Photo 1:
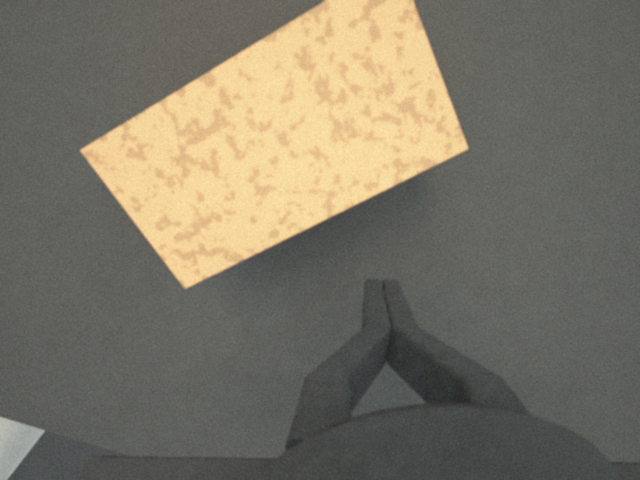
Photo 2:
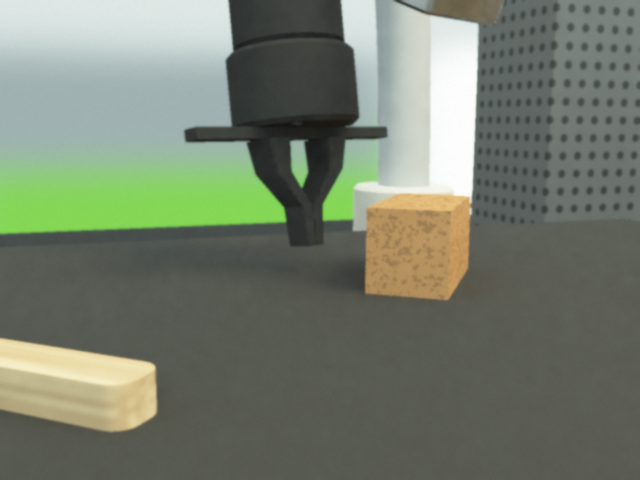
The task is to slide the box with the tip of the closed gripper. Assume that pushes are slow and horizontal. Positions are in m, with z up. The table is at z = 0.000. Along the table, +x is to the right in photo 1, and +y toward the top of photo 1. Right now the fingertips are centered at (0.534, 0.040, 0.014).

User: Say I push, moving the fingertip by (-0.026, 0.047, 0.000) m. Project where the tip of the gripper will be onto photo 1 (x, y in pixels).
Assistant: (291, 148)

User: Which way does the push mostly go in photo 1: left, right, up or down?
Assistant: up

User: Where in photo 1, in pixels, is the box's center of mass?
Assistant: (282, 135)

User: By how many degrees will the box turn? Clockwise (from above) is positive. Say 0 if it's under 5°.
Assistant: 0
